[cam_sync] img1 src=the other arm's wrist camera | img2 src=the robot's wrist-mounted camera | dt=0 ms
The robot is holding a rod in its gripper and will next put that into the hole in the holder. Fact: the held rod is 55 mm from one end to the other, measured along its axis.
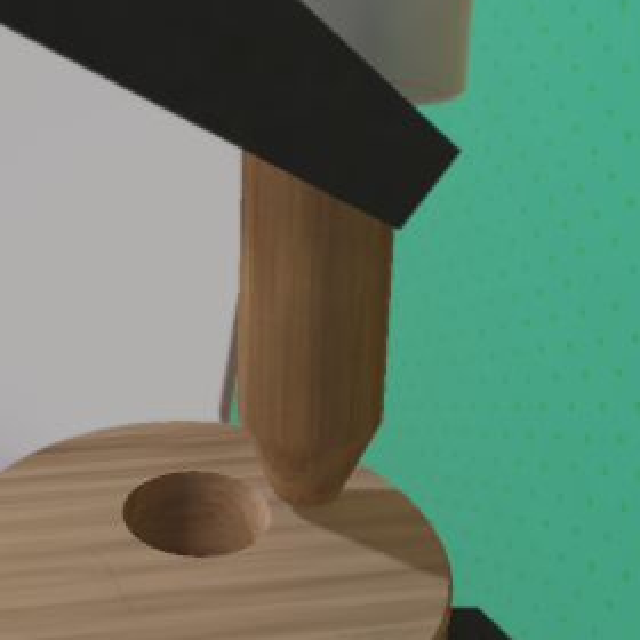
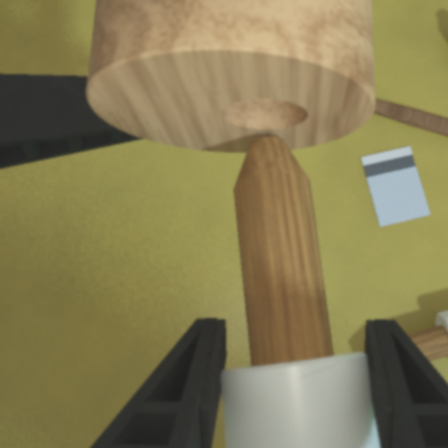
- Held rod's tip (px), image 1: [306, 492]
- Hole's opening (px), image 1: [196, 511]
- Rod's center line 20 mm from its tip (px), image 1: [314, 278]
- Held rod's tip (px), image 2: [266, 142]
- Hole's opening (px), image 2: [265, 115]
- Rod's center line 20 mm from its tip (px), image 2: [280, 260]
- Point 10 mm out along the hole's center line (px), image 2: [264, 177]
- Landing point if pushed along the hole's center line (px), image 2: [266, 135]
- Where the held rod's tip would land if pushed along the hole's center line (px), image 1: [305, 503]

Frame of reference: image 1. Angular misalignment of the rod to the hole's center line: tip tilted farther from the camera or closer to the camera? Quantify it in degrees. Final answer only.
7° closer

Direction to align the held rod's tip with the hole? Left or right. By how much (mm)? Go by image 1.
10 mm left

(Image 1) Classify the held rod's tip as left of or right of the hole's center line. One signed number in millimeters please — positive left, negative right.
-10

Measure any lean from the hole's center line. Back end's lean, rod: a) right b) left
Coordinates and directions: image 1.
b

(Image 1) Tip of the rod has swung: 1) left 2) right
2

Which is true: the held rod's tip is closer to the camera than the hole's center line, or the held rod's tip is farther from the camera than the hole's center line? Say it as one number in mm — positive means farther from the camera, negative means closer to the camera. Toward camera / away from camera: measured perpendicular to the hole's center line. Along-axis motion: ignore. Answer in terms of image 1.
3
